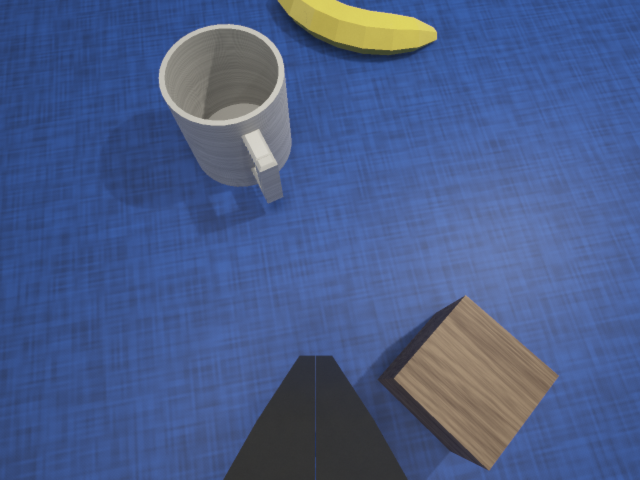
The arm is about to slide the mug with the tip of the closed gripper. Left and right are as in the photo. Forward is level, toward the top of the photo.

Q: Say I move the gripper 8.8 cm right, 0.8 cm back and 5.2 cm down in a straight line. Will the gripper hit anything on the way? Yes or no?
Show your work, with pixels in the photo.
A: Path of the gripper's tip: (315, 360) to (492, 383)
Height above the table: 12.4 cm to 7.2 cm
Nothing is in the way.
Answer: No
